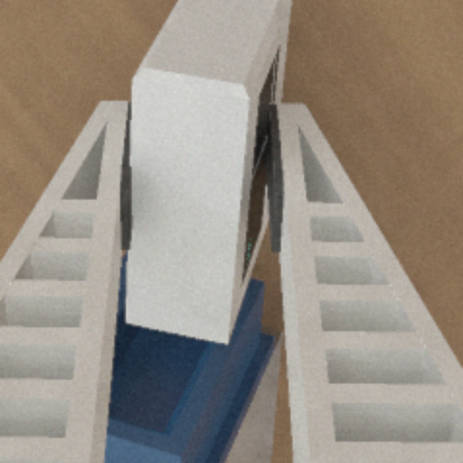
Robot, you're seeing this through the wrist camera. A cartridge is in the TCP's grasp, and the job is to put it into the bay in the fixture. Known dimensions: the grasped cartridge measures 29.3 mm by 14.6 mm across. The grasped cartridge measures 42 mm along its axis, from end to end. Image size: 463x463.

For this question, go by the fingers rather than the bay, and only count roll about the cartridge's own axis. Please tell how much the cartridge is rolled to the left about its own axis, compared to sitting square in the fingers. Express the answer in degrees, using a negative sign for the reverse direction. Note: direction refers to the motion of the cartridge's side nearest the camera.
13.5
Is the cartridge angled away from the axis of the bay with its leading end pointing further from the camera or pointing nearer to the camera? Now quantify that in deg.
1.3° nearer
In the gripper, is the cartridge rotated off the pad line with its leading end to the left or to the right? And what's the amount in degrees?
2.2° left
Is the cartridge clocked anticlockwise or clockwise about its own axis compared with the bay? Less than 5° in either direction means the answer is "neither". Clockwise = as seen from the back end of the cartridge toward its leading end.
Anticlockwise
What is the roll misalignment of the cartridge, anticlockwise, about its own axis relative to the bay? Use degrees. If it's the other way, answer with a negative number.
6.1
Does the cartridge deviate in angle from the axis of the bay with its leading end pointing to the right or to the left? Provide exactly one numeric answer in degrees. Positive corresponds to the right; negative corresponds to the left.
-1.4
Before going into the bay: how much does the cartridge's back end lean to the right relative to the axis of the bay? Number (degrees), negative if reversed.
1.4
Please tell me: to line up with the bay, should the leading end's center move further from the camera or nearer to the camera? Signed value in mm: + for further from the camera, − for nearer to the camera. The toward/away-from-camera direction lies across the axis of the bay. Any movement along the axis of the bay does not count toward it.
-1.6
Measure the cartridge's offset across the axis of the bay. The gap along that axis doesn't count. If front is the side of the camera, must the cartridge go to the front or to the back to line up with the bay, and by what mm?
To the front, 1.6 mm.
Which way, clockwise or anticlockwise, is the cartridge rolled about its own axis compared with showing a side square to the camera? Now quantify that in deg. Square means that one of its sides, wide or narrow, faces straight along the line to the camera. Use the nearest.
11.2° clockwise
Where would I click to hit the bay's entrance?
[152, 340]
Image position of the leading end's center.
[201, 273]
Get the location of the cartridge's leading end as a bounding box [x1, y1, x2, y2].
[135, 213, 259, 343]
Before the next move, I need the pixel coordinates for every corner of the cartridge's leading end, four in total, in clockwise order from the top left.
[183, 213], [259, 227], [221, 343], [135, 325]
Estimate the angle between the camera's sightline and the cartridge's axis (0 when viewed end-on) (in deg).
50.1
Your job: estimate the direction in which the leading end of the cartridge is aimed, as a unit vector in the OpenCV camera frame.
[-0.05, 0.85, 0.52]
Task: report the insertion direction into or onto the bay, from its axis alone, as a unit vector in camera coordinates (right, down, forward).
[-0.03, 0.84, 0.54]
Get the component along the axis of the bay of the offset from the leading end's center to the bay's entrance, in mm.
12.3
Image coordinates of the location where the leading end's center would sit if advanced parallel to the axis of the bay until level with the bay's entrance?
[198, 334]
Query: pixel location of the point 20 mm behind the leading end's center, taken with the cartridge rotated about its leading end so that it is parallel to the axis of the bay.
[205, 164]
